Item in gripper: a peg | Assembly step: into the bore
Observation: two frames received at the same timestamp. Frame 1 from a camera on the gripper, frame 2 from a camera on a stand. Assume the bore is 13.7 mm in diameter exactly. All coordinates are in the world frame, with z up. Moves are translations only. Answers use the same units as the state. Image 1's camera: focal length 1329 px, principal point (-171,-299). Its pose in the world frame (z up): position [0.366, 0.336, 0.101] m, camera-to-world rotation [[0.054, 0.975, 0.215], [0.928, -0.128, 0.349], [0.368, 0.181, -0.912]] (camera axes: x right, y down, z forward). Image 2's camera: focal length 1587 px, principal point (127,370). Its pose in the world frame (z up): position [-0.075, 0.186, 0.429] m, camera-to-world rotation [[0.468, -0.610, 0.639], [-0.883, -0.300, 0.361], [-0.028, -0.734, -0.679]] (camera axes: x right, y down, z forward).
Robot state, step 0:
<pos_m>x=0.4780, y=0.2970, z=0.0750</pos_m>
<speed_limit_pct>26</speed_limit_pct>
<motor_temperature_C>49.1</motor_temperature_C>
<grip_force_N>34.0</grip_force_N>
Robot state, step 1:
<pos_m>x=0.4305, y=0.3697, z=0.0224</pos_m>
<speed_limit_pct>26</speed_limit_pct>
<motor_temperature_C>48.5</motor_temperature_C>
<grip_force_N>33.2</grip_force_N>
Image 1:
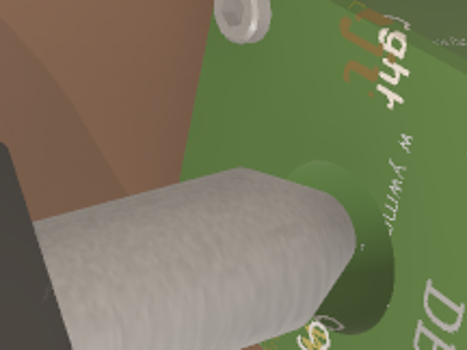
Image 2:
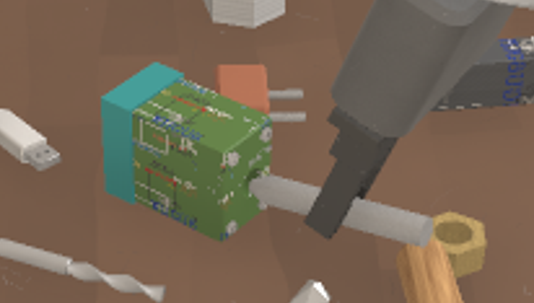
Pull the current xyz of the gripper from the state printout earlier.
x=0.4305, y=0.3697, z=0.0224
